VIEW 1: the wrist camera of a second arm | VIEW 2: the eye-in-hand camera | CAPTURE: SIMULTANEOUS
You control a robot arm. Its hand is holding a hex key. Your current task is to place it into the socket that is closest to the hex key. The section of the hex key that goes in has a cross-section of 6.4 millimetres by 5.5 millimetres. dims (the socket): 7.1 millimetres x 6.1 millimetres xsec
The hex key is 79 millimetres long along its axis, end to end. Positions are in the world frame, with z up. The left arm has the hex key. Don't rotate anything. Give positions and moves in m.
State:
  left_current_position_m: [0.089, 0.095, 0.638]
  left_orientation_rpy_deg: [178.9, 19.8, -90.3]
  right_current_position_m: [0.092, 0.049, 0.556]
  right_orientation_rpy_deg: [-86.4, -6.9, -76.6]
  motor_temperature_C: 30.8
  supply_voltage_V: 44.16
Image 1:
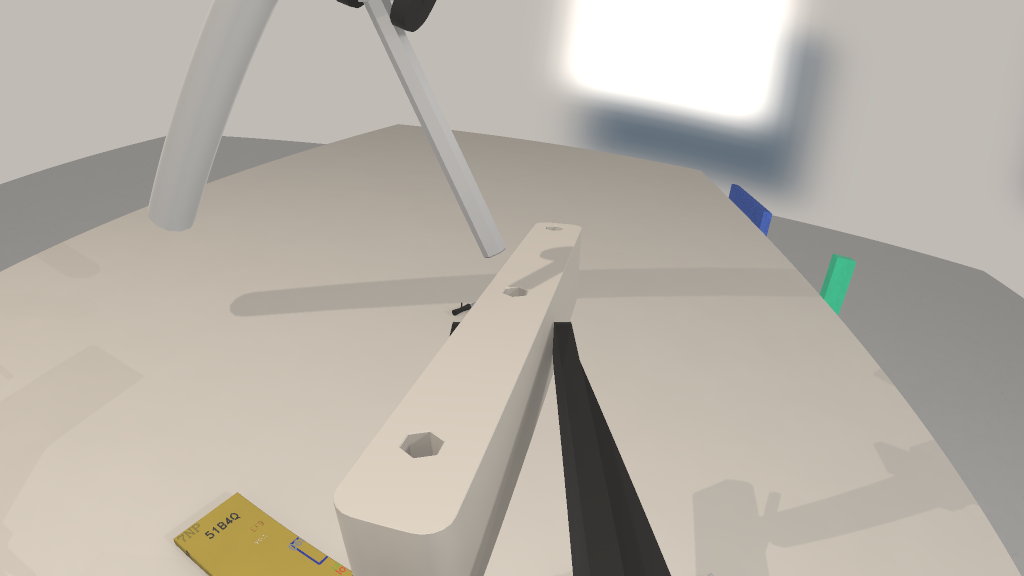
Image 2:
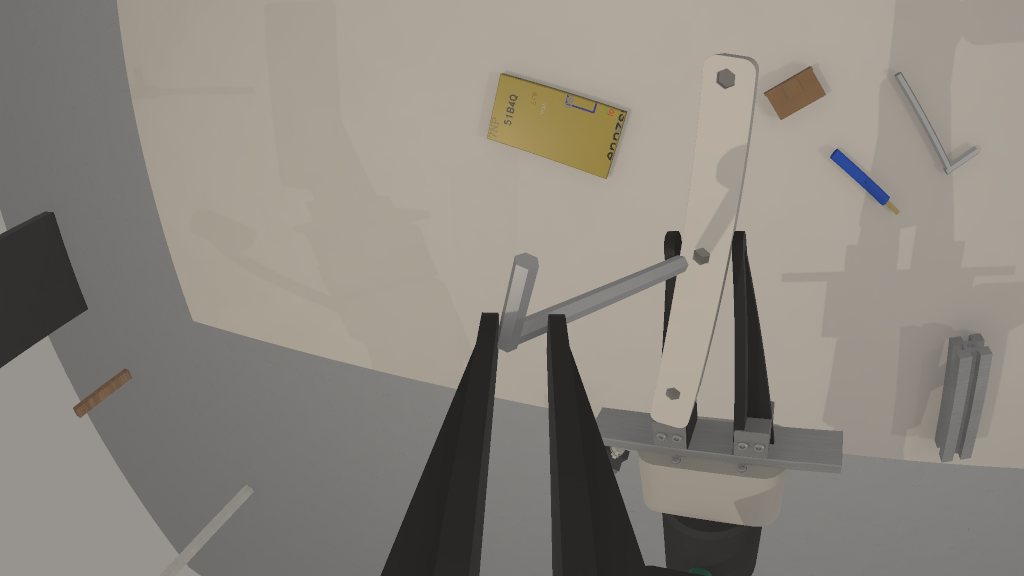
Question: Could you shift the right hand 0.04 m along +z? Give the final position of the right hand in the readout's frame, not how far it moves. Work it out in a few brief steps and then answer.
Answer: Now at [0.092, 0.049, 0.556]
Move by [0.000, 0.000, 0.040]
x: 0.092 + 0.000 = 0.092
y: 0.049 + 0.000 = 0.049
z: 0.556 + 0.040 = 0.596
So: [0.092, 0.049, 0.596]
